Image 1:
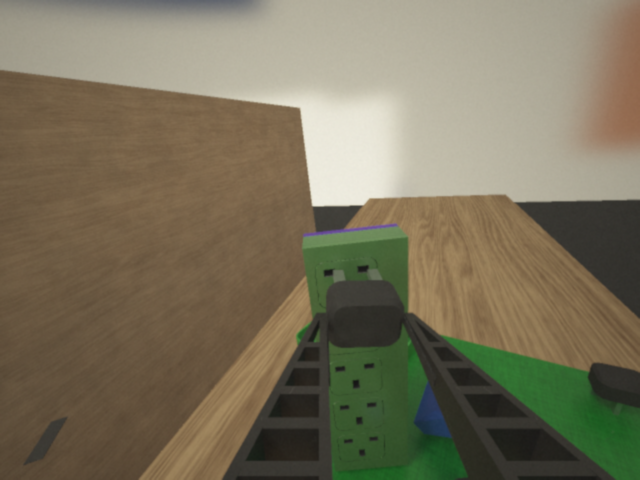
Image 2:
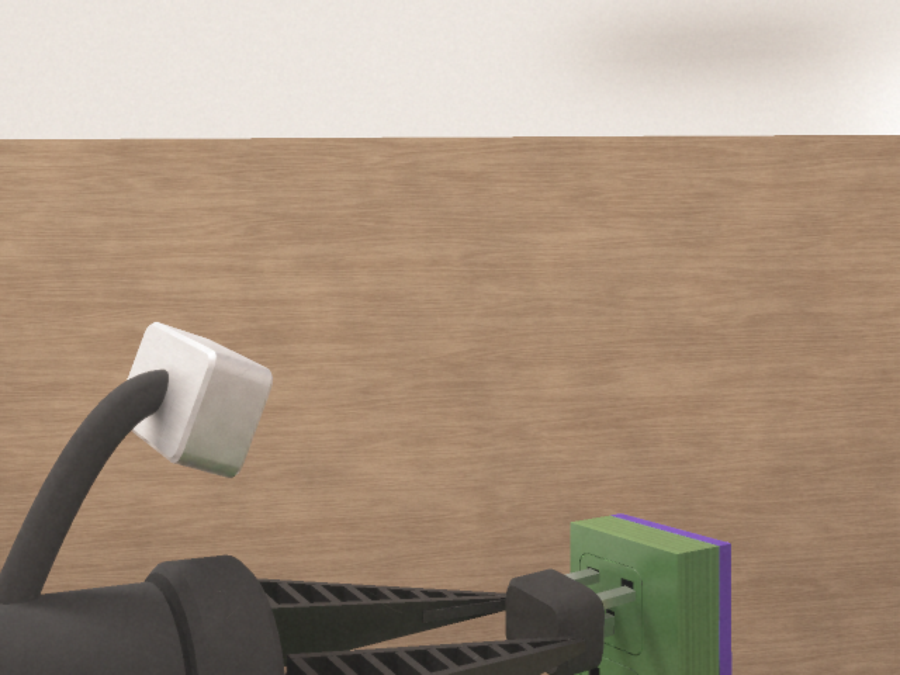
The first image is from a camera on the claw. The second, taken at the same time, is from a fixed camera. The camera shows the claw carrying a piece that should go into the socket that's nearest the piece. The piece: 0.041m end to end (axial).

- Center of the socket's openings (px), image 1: (347, 283)
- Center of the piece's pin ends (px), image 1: (354, 284)
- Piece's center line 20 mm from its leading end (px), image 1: (359, 303)
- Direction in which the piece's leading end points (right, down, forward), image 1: [-0.04, -0.39, 0.92]
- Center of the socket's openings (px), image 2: (610, 603)
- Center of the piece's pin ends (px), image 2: (612, 606)
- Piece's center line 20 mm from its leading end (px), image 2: (573, 617)
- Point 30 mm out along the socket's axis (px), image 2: (550, 616)
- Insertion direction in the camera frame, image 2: [0.85, -0.06, 0.52]
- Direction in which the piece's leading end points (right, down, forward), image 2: [0.84, -0.10, 0.53]
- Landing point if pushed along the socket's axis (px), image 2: (616, 605)
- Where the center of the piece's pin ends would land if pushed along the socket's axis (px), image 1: (353, 282)
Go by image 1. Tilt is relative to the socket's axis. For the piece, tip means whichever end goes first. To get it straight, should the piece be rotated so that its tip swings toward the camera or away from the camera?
Away from the camera
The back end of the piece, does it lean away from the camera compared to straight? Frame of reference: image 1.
Yes
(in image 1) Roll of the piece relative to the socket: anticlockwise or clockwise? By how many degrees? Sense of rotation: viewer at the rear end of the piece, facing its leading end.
Clockwise, 6 deg
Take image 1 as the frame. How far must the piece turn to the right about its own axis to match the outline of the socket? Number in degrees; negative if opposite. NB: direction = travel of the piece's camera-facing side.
-6
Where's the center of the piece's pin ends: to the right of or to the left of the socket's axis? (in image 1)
Right
